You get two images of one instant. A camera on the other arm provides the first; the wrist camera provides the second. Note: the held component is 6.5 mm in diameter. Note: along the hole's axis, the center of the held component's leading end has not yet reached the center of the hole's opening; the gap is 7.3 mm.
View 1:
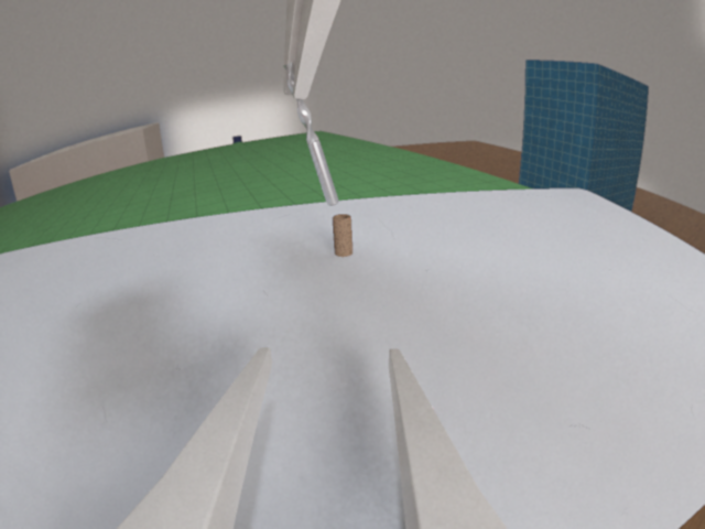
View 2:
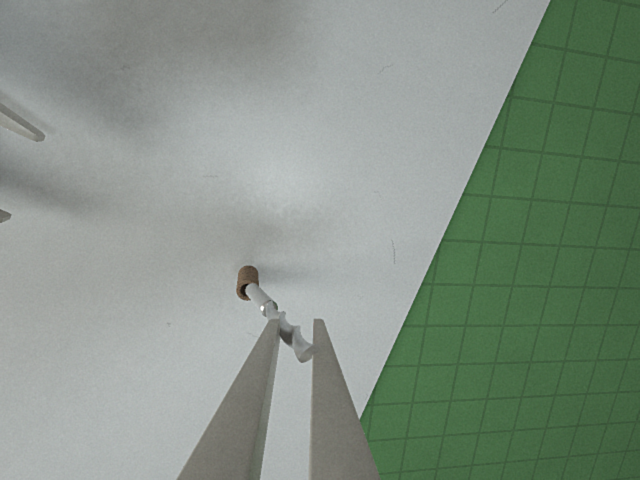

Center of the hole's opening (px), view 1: (341, 216)
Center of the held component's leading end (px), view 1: (333, 204)
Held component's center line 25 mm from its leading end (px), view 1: (319, 161)
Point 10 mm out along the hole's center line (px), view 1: (340, 199)
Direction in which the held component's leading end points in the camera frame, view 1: [0.29, 0.88, 0.38]
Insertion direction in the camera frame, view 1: [0.04, 0.88, 0.47]
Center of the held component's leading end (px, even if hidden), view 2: (252, 289)
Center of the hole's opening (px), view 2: (247, 290)
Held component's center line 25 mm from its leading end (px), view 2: (263, 302)
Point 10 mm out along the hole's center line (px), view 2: (247, 299)
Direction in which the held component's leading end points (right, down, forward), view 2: [-0.36, -0.05, 0.93]
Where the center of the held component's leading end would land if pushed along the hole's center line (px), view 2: (252, 284)
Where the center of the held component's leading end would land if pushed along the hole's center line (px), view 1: (334, 216)
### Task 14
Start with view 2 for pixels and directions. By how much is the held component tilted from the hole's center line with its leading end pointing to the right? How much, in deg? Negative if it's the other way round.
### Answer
-10
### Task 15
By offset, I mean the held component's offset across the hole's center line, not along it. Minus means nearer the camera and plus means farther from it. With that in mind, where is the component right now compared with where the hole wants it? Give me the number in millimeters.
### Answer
-3.4 mm
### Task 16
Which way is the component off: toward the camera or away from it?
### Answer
Toward the camera, 3.4 mm.
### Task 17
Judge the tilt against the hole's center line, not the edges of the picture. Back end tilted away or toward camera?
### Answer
toward
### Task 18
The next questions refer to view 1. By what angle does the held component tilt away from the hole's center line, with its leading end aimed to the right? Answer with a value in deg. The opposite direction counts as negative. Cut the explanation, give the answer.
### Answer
14
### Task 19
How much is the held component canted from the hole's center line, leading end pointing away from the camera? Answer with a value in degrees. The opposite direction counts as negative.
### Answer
-5
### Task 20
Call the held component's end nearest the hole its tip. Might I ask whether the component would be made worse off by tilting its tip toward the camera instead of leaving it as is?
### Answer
Yes
